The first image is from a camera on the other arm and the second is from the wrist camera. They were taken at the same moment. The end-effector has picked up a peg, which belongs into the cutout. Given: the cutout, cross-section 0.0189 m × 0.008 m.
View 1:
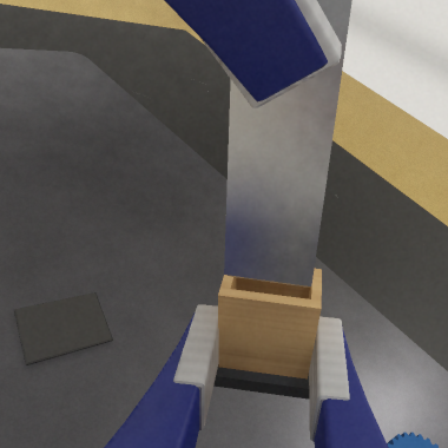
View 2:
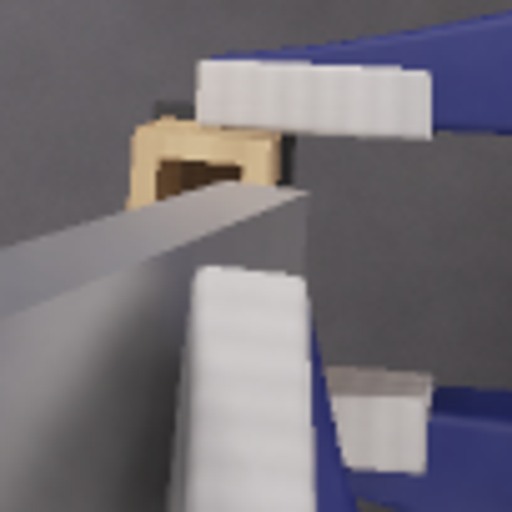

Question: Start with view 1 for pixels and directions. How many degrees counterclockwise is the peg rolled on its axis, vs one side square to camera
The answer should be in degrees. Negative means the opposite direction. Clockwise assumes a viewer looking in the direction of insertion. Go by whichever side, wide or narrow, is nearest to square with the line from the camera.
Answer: -4.9
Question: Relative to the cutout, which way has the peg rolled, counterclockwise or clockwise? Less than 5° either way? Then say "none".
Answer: none
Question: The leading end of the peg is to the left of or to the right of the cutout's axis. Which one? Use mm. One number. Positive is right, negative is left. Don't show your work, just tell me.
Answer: -0.8
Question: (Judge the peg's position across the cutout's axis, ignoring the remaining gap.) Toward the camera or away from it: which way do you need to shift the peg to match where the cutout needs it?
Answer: Away
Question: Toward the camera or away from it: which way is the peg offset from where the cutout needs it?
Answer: Toward
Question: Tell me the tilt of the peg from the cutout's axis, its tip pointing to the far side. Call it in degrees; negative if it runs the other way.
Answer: -8.9
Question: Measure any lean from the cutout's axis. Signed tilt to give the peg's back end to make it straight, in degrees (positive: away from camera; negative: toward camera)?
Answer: -8.9°
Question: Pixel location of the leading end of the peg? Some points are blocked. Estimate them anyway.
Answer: (269, 274)
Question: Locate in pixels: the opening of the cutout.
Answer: (272, 281)
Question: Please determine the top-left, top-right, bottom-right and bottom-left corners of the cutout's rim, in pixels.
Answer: (236, 265), (312, 274), (311, 299), (230, 288)
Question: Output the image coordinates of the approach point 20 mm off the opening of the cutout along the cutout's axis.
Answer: (279, 214)
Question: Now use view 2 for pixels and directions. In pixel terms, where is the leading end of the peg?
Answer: (261, 292)
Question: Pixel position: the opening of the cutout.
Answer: (192, 266)
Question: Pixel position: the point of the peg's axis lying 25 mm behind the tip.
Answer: (192, 336)
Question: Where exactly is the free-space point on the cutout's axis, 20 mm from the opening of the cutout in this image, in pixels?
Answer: (171, 296)
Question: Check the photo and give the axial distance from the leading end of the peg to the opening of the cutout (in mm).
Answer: 8.8
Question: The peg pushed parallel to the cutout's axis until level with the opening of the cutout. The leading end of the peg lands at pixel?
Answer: (265, 279)
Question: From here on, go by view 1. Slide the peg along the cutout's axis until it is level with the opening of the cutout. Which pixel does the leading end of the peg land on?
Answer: (267, 303)
